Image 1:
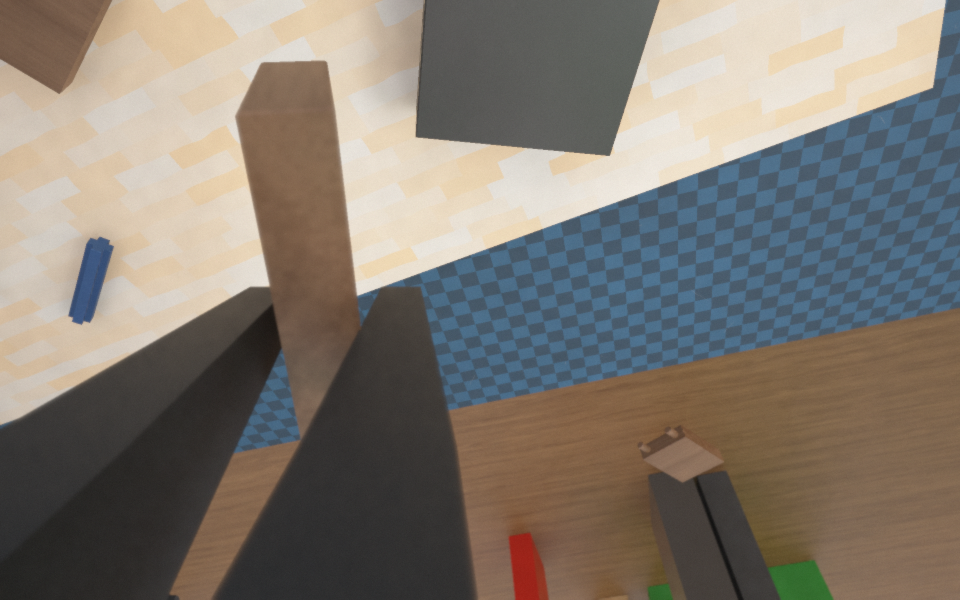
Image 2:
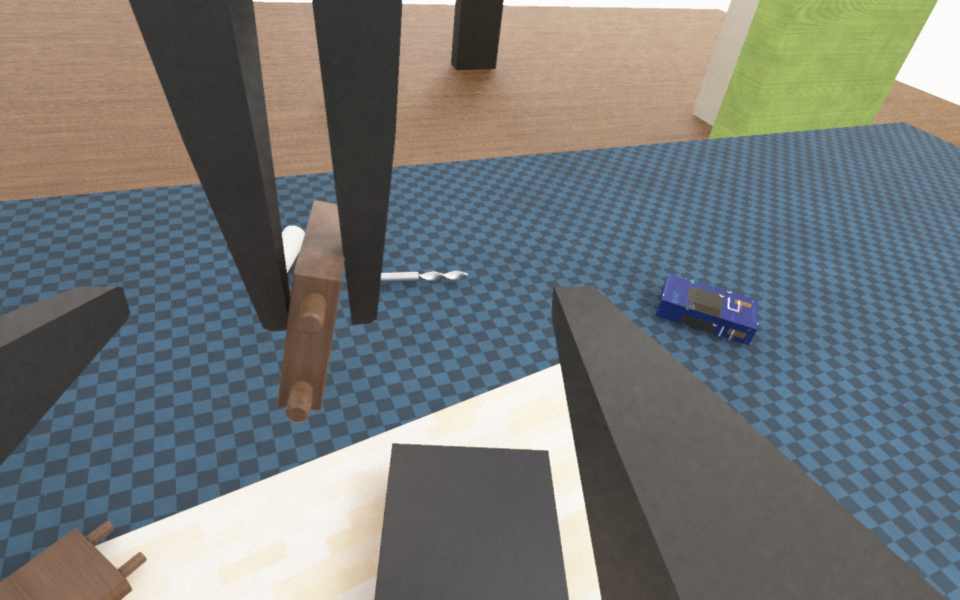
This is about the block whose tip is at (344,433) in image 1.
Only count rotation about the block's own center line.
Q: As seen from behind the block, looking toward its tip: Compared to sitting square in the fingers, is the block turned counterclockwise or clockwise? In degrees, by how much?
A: Counterclockwise, 14°
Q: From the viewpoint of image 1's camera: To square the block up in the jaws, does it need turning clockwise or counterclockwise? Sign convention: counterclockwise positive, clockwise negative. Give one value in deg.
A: -14
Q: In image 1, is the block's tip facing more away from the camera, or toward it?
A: Away
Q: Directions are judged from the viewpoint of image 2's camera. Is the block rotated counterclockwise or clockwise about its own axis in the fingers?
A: Clockwise
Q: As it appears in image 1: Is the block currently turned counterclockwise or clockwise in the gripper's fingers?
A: Counterclockwise
